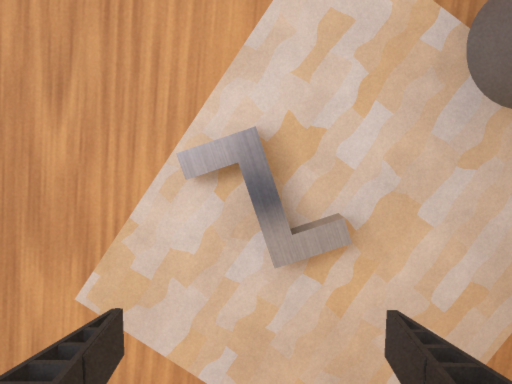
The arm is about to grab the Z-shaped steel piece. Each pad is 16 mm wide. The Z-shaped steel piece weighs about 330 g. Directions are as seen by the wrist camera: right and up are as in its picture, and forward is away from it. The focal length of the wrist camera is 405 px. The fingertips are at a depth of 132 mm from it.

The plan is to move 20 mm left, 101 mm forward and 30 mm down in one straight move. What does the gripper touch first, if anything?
Nothing
